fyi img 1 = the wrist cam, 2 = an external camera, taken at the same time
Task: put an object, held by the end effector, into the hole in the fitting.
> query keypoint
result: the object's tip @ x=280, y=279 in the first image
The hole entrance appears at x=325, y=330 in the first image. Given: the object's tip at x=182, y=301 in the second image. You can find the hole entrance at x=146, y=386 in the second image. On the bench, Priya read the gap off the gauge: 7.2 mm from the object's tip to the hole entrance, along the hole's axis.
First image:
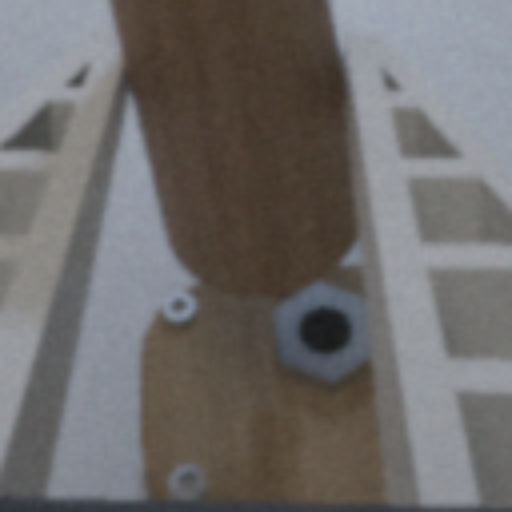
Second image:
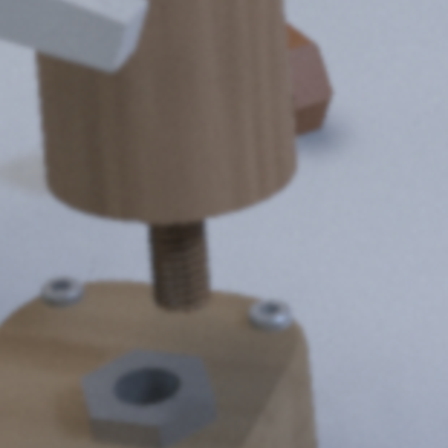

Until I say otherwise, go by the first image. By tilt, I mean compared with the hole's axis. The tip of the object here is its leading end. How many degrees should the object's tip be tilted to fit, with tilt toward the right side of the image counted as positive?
-6°
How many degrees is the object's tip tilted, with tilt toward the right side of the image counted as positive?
6°
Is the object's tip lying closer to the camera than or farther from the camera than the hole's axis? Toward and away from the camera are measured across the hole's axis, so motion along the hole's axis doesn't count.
Farther
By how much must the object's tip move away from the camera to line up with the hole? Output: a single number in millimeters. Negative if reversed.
-2
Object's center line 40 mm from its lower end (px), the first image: x=232, y=57
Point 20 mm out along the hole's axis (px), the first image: x=324, y=227
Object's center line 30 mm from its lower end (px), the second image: x=158, y=16
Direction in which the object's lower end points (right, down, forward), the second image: [0.02, 0.85, 0.52]
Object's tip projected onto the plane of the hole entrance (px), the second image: x=190, y=360
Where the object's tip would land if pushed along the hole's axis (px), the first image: x=281, y=314
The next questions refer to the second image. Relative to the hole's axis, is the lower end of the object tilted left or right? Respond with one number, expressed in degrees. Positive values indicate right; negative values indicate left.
-2
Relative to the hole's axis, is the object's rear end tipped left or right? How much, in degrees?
Right, 2 degrees
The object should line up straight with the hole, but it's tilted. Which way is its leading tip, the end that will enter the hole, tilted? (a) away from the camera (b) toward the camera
b
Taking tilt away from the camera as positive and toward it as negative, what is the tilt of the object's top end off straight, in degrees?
+6°
